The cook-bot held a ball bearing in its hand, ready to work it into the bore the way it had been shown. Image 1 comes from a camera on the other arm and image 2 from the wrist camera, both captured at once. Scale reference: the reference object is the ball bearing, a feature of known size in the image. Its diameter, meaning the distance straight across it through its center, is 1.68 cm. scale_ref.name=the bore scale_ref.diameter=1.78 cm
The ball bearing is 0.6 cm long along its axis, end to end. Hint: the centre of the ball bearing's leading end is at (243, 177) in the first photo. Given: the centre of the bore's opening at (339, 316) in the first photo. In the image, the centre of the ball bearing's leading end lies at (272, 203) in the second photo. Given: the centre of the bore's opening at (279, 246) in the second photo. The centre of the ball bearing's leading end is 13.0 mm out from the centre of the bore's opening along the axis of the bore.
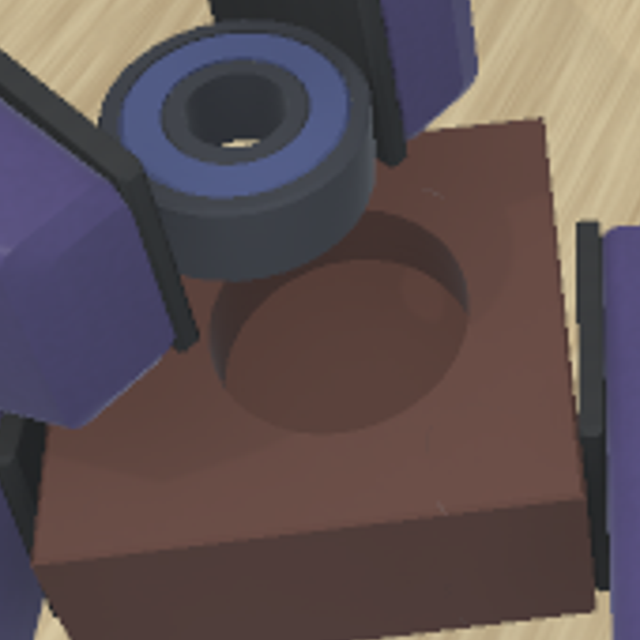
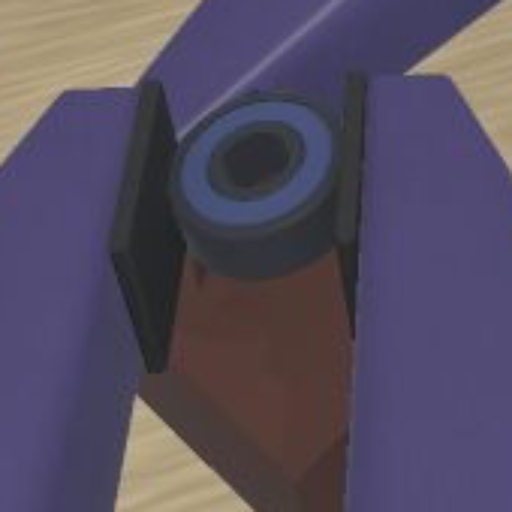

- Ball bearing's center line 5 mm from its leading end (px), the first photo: (237, 123)
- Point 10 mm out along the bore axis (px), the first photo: (318, 228)
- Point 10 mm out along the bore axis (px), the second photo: (265, 182)
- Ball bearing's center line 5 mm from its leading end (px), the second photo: (259, 168)
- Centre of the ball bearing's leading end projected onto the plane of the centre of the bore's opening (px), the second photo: (290, 287)
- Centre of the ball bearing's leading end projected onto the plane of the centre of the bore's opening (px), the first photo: (275, 292)
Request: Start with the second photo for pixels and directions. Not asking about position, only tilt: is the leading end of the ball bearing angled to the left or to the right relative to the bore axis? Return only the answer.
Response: Right
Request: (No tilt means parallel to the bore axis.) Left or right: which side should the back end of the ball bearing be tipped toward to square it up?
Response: Right
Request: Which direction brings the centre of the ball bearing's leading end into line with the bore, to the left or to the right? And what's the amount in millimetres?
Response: 0.2 mm left
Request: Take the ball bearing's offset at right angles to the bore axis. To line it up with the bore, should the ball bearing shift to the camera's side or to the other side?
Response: the other side
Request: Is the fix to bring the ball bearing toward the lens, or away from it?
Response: Away from the lens, 5.0 mm.
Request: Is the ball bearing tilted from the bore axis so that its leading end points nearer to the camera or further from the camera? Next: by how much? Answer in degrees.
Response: 2° nearer
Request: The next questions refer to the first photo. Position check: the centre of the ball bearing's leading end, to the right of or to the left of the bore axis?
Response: Left
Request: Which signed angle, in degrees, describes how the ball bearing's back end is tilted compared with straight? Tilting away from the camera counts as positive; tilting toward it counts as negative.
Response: +3°
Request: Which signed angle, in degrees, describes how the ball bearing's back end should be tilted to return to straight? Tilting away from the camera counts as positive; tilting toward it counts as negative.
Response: -3°
